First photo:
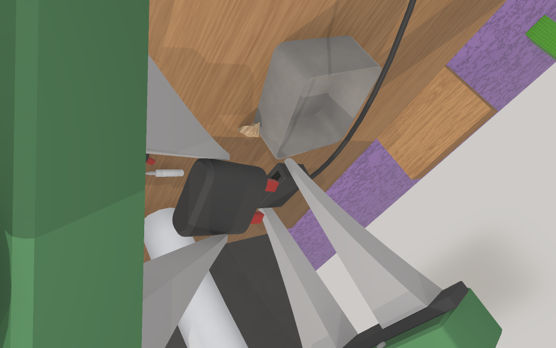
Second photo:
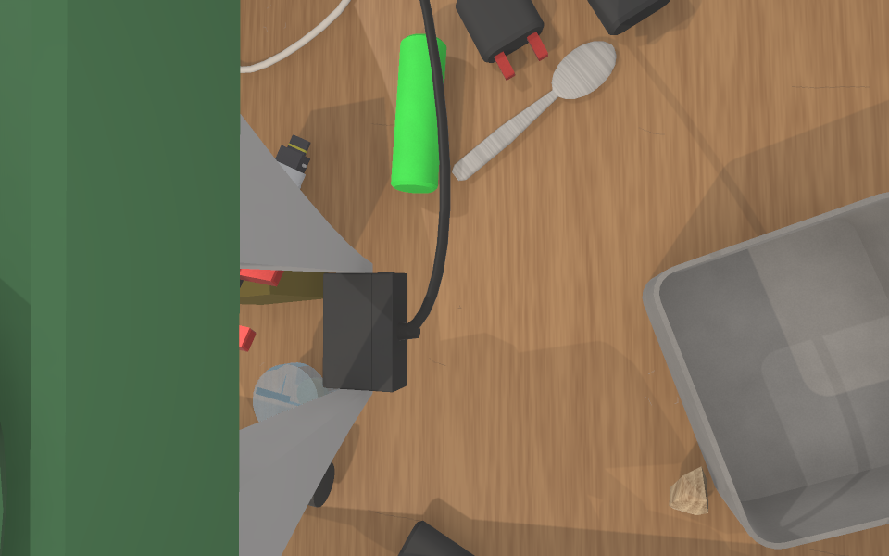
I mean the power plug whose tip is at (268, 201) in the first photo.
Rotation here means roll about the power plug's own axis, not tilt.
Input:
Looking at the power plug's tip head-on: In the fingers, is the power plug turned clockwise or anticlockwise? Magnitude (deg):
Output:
anticlockwise, 25 deg
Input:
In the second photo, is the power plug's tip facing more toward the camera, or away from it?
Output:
toward
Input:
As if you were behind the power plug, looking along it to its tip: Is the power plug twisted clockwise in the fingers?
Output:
yes
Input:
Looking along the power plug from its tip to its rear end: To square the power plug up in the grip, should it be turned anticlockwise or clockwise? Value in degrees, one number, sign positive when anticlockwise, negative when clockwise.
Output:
-25
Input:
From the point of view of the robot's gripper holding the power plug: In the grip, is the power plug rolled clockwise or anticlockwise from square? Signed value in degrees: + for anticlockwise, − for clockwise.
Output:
-25
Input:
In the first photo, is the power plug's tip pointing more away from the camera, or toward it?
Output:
away
